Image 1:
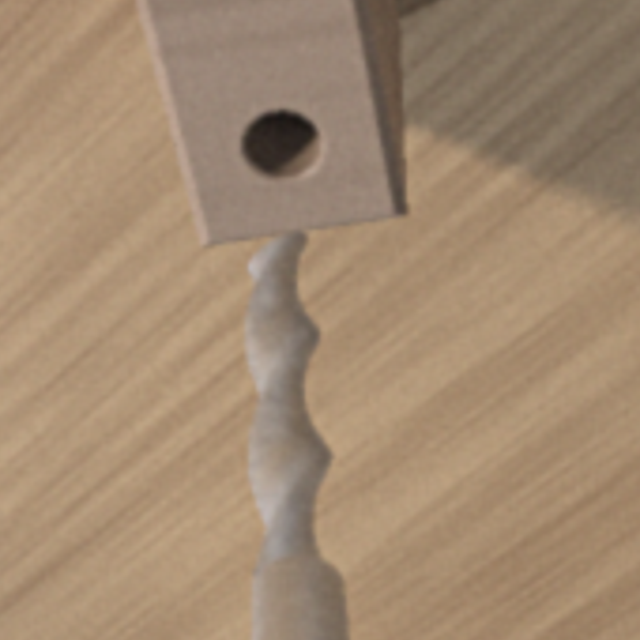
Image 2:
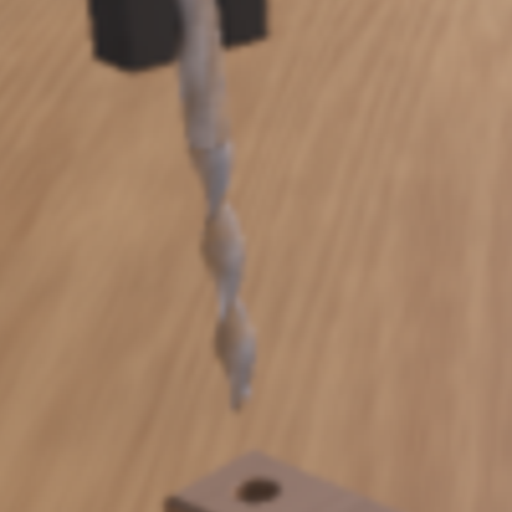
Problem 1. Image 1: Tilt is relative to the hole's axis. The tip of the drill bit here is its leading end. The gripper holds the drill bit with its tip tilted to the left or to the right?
The tip is tilted to the left.
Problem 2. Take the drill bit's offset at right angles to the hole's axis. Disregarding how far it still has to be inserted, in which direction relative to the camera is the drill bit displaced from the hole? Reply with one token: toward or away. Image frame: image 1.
away
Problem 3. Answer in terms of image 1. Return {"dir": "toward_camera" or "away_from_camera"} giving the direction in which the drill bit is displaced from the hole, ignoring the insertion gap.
{"dir": "away_from_camera"}
